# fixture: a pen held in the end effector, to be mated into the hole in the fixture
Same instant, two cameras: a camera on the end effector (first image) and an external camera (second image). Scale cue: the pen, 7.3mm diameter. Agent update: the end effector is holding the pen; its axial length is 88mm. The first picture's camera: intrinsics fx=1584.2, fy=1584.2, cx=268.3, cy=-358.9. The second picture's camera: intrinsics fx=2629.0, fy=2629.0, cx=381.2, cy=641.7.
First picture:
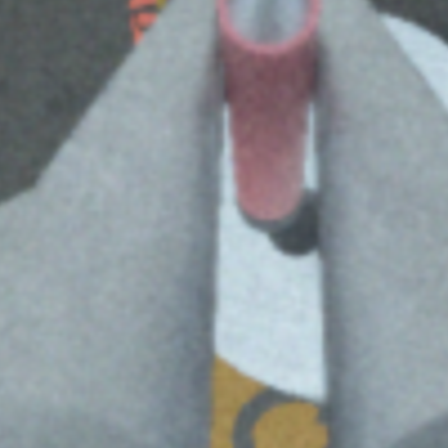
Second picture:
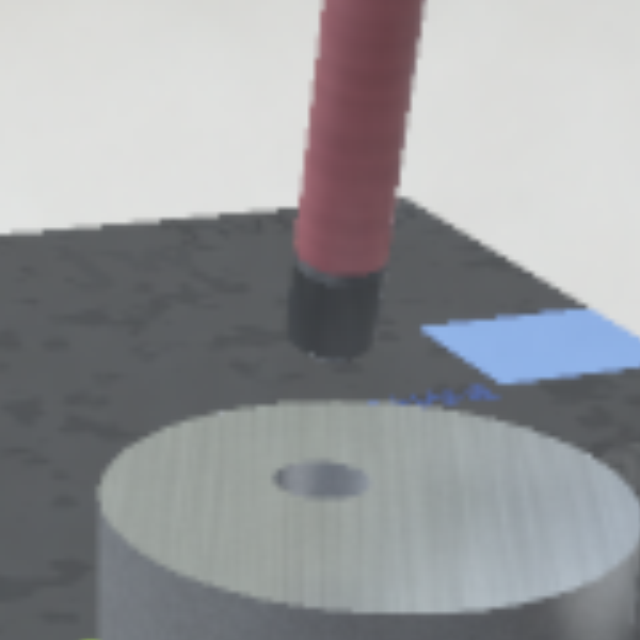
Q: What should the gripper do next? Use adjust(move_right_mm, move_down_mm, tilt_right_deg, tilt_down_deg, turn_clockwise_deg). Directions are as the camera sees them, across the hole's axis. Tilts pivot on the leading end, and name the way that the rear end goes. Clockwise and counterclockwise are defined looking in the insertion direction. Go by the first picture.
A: adjust(0.1, 0.1, -16, -1, 0)
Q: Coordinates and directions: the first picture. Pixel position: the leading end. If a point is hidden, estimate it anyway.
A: (268, 200)
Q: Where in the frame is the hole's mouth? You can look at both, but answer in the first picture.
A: (297, 220)
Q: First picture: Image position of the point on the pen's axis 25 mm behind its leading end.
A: (268, 149)
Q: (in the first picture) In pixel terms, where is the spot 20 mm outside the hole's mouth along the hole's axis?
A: (248, 184)
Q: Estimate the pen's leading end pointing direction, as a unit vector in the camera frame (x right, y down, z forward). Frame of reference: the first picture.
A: [0.00, 0.50, 0.86]
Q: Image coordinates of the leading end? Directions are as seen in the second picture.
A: (329, 342)
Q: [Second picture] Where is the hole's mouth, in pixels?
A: (322, 480)
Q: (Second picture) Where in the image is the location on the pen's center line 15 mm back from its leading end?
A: (350, 178)
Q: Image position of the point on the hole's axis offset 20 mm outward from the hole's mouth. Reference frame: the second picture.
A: (334, 240)
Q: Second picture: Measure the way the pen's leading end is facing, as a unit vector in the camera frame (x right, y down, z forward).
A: [-0.12, 0.74, 0.66]
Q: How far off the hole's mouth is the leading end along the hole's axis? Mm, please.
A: 11.7 mm
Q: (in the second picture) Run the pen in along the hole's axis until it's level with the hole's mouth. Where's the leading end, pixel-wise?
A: (322, 479)
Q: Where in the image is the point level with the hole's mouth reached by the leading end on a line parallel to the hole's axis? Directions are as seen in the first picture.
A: (296, 220)
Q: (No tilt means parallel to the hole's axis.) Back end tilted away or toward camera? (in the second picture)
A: toward
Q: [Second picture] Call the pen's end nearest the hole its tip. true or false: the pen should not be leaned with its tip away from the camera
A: true
